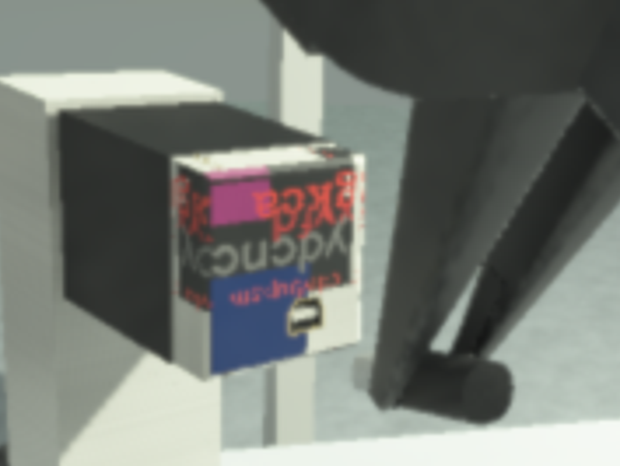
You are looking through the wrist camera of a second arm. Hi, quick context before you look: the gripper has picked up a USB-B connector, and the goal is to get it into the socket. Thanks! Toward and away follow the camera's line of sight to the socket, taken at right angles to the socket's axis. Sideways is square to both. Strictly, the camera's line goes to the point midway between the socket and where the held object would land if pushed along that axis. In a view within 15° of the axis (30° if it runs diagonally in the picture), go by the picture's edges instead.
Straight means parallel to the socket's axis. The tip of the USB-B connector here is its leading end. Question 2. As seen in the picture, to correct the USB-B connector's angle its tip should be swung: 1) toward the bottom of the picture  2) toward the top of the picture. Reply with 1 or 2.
2

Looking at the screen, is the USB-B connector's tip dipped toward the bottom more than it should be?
Yes

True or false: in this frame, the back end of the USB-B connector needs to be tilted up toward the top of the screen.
False

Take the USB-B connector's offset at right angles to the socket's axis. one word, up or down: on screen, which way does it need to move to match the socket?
up

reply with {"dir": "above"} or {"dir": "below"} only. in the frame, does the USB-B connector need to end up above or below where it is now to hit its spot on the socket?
{"dir": "above"}

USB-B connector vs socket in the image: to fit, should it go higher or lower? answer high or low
high

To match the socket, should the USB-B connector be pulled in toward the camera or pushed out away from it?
Pulled in

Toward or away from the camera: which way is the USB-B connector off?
Away from the camera

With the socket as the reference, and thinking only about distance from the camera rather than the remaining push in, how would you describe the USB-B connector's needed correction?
Closer to the camera

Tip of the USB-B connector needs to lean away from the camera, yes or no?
No

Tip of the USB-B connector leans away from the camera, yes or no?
Yes

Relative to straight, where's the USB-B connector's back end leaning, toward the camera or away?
It's leaning toward the camera.
